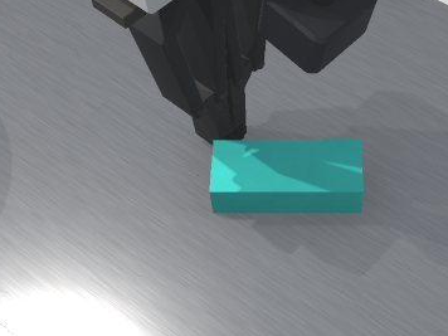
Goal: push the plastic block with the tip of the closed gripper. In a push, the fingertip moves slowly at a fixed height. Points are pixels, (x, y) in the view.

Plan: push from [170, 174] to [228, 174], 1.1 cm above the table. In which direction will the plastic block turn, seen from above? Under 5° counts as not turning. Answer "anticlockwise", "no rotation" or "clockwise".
no rotation
